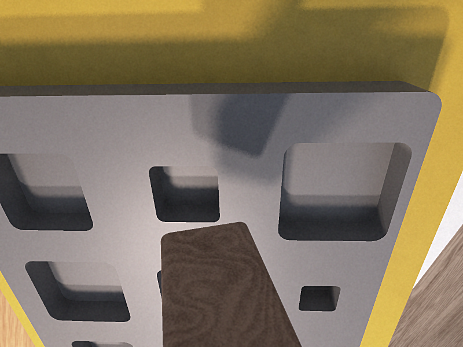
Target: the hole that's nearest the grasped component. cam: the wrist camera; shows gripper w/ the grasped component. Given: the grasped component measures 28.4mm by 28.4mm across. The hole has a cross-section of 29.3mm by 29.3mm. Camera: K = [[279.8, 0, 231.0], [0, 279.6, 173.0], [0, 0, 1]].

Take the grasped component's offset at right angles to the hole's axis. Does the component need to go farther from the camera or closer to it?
Closer to the camera, by 1.0 mm.
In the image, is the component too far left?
No
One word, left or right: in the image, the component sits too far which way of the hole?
right
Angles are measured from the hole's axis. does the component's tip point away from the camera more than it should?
yes
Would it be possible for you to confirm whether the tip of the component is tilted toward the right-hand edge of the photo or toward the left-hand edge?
It is tilted toward the left-hand edge.
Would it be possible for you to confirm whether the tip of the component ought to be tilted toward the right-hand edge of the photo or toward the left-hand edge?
It ought to be tilted toward the right-hand edge.
